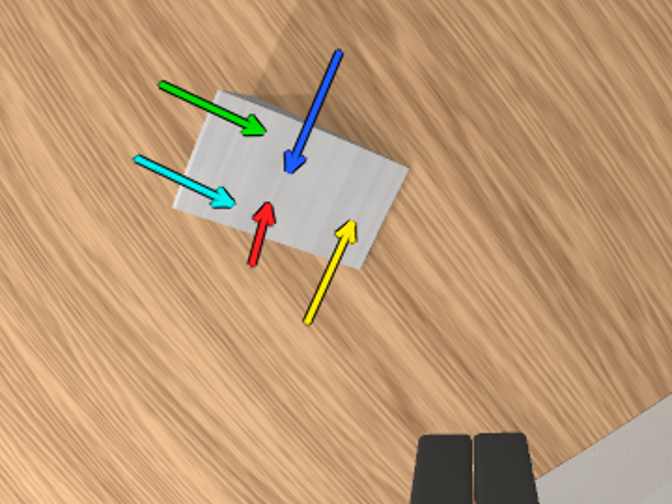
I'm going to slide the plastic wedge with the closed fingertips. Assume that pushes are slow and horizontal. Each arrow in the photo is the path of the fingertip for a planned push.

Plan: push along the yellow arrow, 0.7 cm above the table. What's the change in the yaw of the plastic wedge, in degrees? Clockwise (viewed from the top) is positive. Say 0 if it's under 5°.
-25
